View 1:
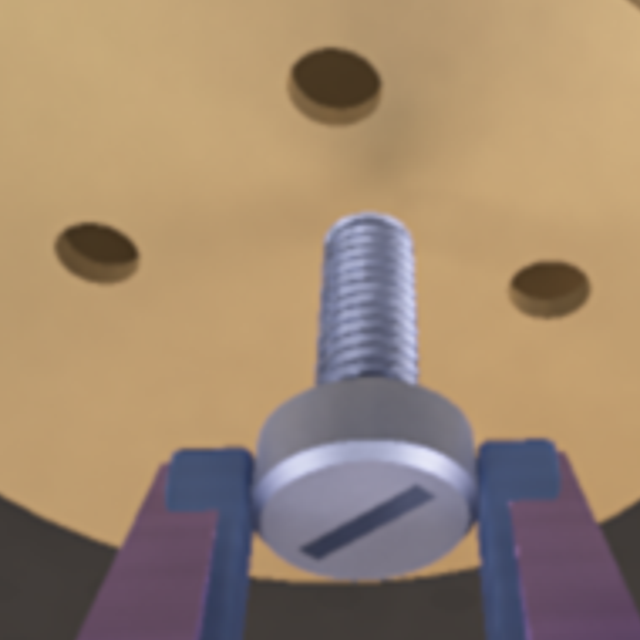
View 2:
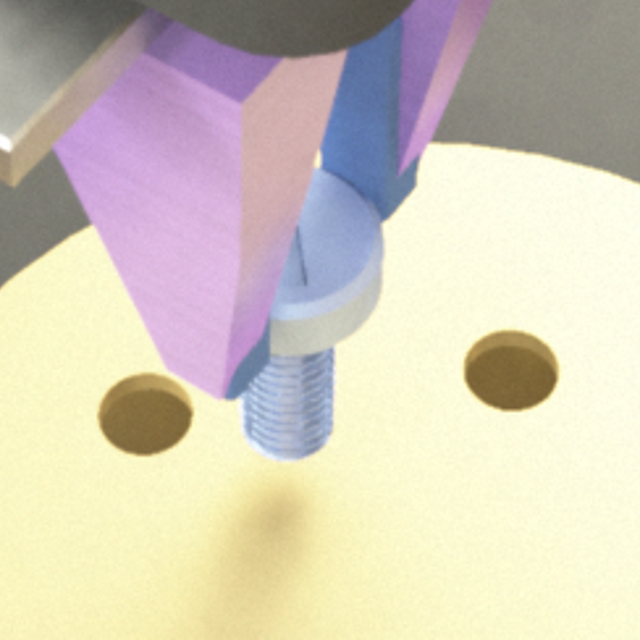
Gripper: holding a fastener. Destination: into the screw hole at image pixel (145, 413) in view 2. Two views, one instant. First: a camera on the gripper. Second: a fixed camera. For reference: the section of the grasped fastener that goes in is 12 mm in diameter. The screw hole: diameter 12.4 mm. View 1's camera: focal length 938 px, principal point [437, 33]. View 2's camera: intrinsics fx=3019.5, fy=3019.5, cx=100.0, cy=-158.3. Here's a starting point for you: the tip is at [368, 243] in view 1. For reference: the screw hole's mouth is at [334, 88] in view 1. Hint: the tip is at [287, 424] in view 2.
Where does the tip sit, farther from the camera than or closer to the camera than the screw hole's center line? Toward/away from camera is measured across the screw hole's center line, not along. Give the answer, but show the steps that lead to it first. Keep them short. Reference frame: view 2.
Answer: View 2: tip at [287, 424], screw hole at [145, 413]
View 1: tip at [368, 243], screw hole at [334, 88]
Let g be the gap along the axis, d the offset away from view 2's camera, and s the offset to the right in view 2
s ≈ 17.6 mm
In view 2 it looks -3.9 mm out along the axis: 0.53 g + 0.85 d - 0.04 s = -3.9
In view 1 it looks 19.4 mm out along the axis: 0.58 g - 0.63 d + 0.51 s = 19.4
Solving: g = 8.3 mm, d = -8.9 mm
Final answer: closer
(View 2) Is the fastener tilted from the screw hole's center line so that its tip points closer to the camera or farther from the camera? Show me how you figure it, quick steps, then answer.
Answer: If it were straight, the fastener would be seen about 31° from end-on
It's seen about 35° from end-on
Its rear end leans 35 - 31 = 4° farther from the camera, so its tip points closer to the camera
Final answer: closer
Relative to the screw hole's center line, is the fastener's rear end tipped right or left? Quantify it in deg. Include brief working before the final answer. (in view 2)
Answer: Tip at [287, 424]
30 mm back along its center line: [286, 276]
If it were straight, that would be at [275, 288]
The difference has a component of 12.5 px right
At about 8.55 px/mm, that's 12.5 / 8.55 = 1.5 mm
Its rear end leans asin(1.5 / 30) = 3° that way, so its tip points left
Final answer: right, 3 degrees
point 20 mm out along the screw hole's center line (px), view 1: [315, 191]
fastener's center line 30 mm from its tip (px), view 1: [366, 447]
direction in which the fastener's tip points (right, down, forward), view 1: [-0.06, -0.53, 0.85]
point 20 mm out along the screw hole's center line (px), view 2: [132, 327]
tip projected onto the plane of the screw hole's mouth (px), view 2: [290, 458]
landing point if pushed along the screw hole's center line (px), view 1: [373, 201]
